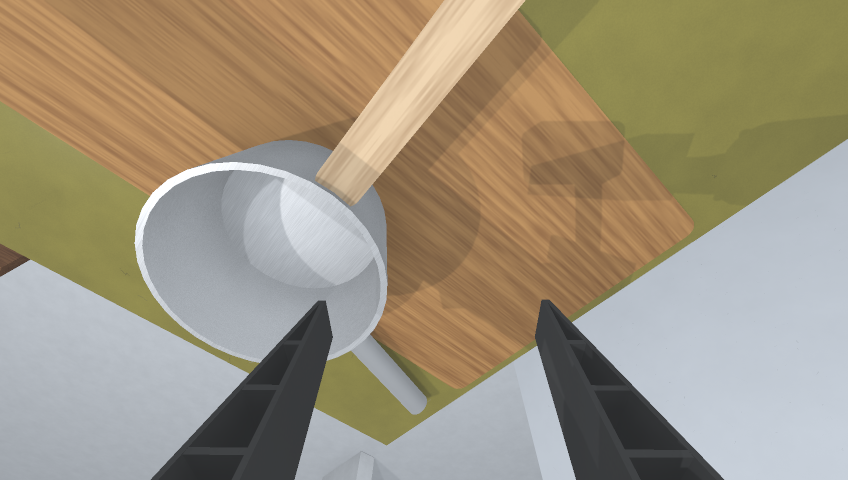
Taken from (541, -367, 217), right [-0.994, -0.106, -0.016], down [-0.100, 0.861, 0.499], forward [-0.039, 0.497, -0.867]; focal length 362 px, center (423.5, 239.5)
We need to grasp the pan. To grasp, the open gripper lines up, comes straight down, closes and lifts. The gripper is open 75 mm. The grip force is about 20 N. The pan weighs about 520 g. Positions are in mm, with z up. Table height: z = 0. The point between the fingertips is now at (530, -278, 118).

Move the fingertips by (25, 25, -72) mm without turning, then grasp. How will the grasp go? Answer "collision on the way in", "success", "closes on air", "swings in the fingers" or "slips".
success
